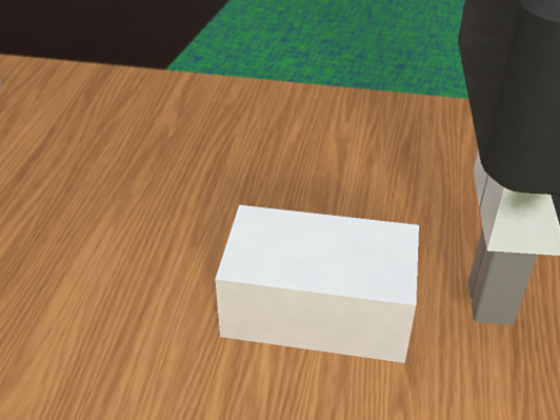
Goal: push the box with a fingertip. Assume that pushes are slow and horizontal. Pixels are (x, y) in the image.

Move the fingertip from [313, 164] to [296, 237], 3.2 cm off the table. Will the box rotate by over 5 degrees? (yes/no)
yes
